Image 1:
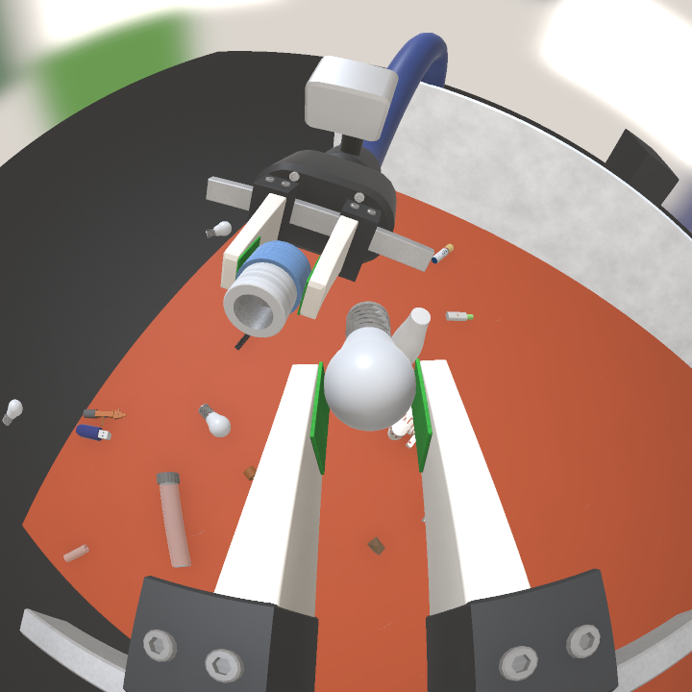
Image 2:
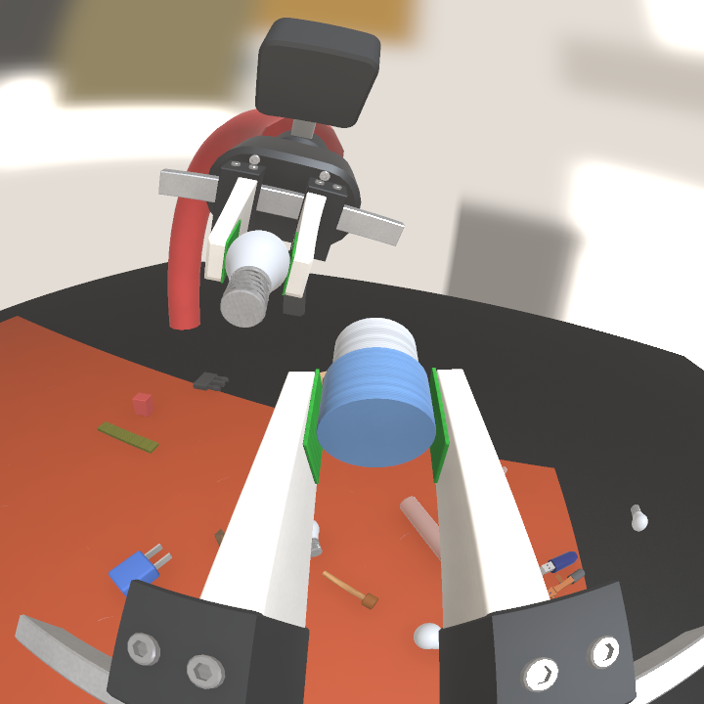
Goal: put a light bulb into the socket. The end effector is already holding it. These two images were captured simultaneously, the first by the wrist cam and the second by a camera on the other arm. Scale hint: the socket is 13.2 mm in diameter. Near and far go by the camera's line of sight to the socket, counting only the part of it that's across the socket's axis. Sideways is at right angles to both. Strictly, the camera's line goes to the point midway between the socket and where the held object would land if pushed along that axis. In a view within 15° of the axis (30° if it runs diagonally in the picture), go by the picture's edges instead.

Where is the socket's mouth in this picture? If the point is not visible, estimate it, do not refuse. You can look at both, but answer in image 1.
(252, 312)
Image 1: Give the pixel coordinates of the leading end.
(367, 318)
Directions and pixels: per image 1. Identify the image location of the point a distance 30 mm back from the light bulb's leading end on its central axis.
(370, 402)
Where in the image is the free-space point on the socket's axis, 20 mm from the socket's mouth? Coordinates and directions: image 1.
(225, 357)
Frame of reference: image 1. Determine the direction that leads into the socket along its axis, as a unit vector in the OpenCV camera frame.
[0.16, -0.66, 0.73]
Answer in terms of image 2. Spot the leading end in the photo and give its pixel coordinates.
(242, 310)
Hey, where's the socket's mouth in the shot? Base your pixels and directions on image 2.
(375, 350)
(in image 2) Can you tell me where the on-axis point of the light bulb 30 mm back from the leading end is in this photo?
(260, 255)
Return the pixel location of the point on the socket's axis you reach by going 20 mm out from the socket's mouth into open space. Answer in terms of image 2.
(374, 307)
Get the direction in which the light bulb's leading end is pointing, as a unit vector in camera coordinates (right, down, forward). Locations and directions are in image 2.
[0.07, 0.69, -0.72]
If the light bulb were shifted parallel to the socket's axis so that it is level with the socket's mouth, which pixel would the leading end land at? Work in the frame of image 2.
(241, 312)
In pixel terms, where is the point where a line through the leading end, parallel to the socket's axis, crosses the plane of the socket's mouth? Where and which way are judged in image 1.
(368, 316)
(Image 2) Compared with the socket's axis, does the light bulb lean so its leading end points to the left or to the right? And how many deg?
right, 7°
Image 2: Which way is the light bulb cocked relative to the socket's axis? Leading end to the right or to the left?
right
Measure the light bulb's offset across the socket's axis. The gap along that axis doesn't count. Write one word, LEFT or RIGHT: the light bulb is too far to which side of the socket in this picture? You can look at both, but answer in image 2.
LEFT
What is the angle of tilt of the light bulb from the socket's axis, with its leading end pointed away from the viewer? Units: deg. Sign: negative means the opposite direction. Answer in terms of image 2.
2
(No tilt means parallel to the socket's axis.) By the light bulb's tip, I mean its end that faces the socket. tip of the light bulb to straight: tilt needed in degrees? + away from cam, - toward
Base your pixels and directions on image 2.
-2°
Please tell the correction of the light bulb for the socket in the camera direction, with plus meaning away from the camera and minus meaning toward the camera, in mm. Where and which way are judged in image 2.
+2 mm
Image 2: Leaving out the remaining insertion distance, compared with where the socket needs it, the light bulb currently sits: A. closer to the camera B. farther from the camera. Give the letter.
A
